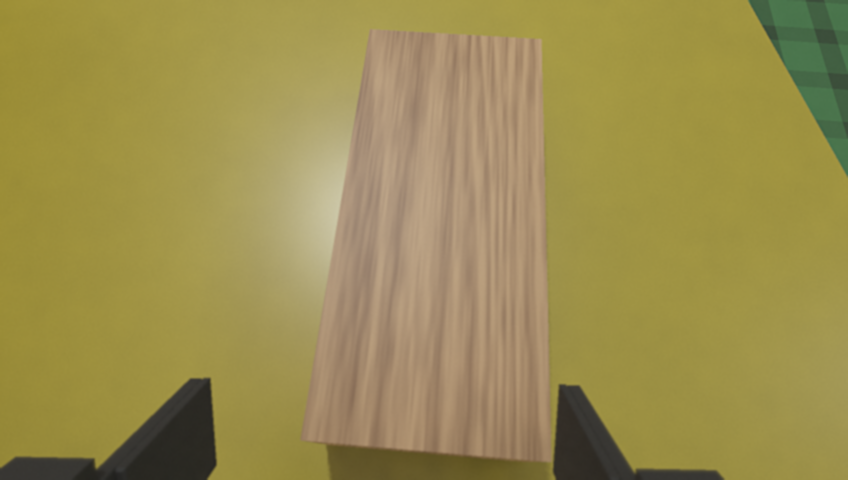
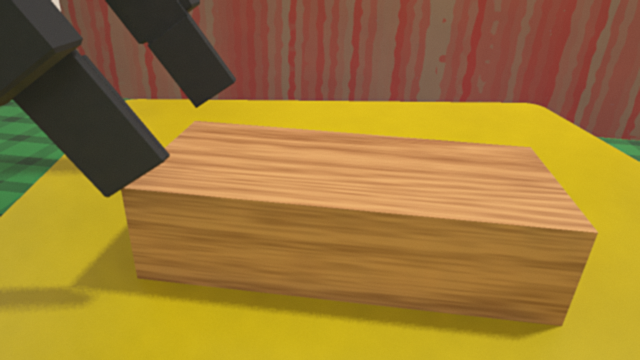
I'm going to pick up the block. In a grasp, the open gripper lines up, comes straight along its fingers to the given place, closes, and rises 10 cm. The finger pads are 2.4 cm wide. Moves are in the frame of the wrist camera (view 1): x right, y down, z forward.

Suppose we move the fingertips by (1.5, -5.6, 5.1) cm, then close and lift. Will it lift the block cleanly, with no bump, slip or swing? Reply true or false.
true

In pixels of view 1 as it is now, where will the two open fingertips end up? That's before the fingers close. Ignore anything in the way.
(319, 209) and (559, 212)

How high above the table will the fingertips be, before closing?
1.8 cm

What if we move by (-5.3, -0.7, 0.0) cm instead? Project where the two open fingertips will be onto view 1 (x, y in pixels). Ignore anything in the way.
(1, 395) and (340, 401)

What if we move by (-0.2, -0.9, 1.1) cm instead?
(223, 371) and (535, 377)

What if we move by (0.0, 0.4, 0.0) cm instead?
(213, 438) and (554, 444)

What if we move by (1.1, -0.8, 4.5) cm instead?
(302, 350) and (551, 354)
